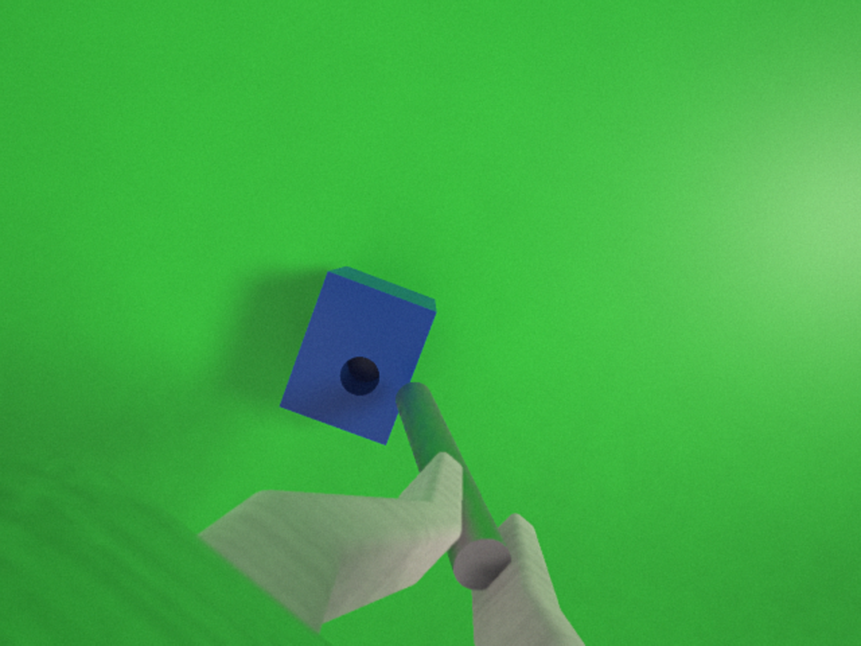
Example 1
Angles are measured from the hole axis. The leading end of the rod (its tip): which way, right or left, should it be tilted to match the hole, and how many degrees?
Right, 10°

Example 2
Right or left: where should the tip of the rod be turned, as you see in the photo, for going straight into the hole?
right

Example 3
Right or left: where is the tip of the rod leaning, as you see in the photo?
left

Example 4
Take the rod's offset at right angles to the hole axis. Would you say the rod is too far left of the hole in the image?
No

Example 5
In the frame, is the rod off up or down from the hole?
down

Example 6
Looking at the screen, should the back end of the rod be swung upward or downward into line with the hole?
upward

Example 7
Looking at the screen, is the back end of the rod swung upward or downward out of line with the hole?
downward
